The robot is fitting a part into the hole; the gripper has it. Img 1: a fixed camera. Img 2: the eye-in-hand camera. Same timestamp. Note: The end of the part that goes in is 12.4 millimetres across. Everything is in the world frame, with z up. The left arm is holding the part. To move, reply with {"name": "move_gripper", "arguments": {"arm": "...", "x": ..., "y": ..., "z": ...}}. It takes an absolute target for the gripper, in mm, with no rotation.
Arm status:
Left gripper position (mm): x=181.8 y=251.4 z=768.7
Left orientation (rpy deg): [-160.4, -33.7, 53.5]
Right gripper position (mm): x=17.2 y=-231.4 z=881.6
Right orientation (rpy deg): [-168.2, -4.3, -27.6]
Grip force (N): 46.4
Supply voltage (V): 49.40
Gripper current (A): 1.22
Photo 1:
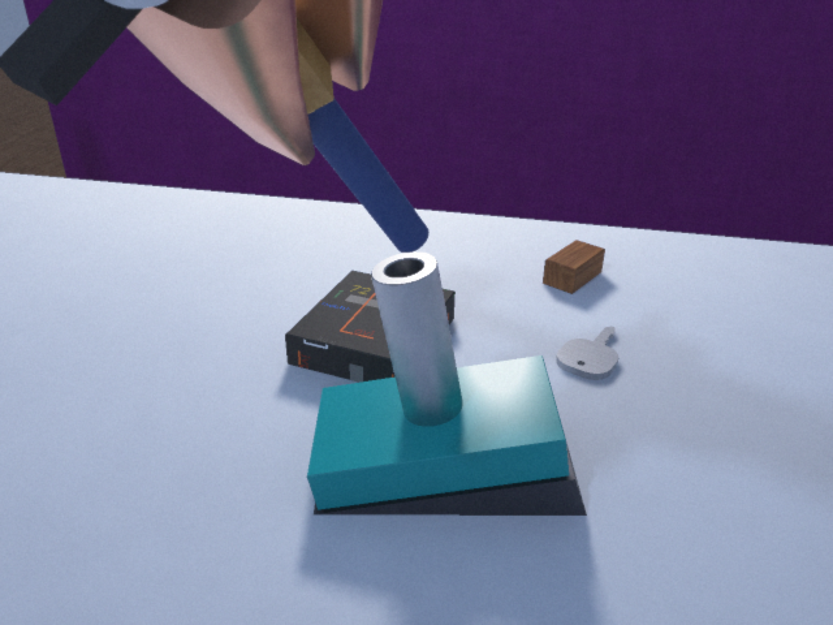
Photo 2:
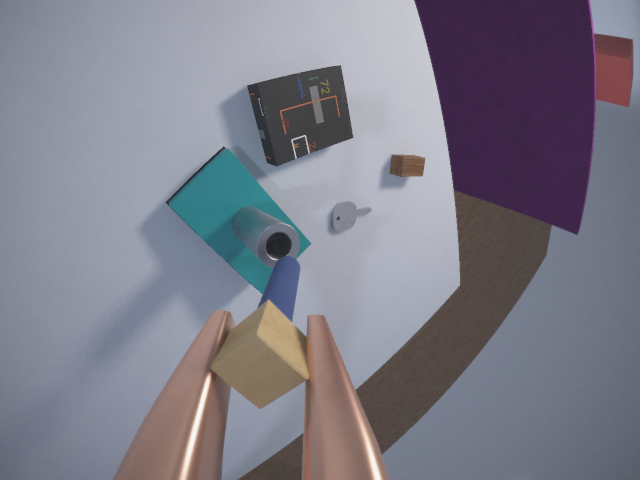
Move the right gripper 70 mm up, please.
{"name": "move_gripper", "arguments": {"arm": "right", "x": 17.2, "y": -231.4, "z": 951.6}}
